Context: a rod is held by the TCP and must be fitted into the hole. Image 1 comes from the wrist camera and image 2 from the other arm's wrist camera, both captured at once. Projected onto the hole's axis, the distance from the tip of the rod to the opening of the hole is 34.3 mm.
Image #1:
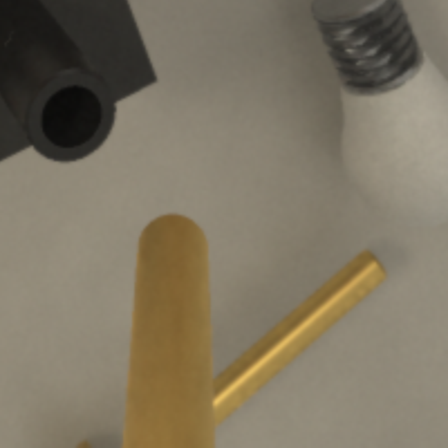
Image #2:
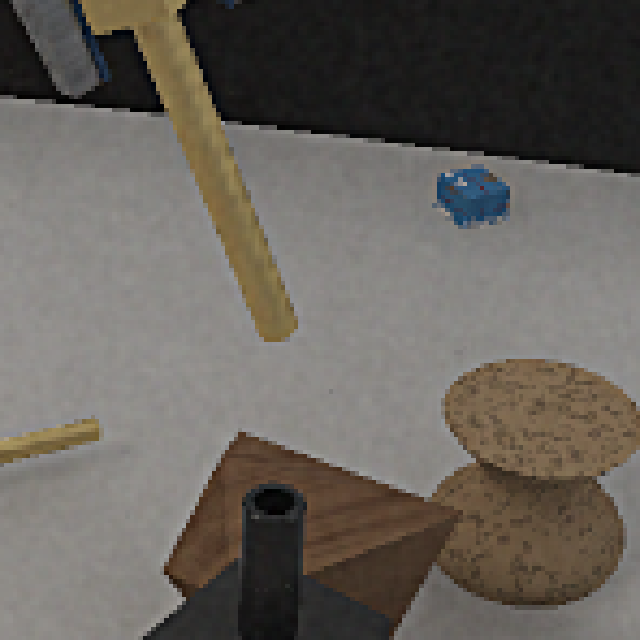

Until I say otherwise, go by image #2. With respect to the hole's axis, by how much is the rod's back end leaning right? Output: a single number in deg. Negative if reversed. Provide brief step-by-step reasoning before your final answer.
Tip at (280, 331)
50 mm back along its center line: (177, 77)
If it were straight, that would be at (292, 42)
The difference has a component of 112.4 px left
At about 6.93 px/mm, that's 112.4 / 6.93 = 16.2 mm
Its back end leans asin(16.2 / 50) = 19° that way, so its tip points right
So: -19

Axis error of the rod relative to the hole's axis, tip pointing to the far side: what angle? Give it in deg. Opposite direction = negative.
8

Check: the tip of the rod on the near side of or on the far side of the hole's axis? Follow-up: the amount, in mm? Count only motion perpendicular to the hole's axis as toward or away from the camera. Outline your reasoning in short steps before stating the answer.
Image #2: tip at (280, 331), hole at (274, 501)
Image #1: tip at (173, 246), hole at (71, 116)
Let g be the gap along the axis, d the offset away from image #2's camera, and s the offset to the right in image #2
s ≈ -0.5 mm
In image #2 it looks 27.3 mm out along the axis: 0.78 g + 0.63 d = 27.3
In image #1 it looks 0.7 mm across the axis (right is positive): 0.93 d + 0.37 s = 0.7
Solving: g = 34.2 mm, d = 1.0 mm
So: Far side, 1.0 mm

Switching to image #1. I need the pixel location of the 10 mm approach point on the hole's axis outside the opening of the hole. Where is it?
(96, 151)

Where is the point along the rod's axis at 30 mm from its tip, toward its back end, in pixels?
(169, 413)

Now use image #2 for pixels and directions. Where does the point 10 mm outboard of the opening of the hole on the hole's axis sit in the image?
(276, 455)

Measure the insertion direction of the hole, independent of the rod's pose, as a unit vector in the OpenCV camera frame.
[-0.02, 0.86, 0.51]

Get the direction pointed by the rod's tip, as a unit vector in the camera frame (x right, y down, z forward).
[0.32, 0.75, 0.58]

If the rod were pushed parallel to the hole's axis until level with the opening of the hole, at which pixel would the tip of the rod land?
(272, 497)

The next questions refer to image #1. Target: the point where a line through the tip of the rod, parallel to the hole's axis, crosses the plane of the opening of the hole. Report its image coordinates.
(72, 107)
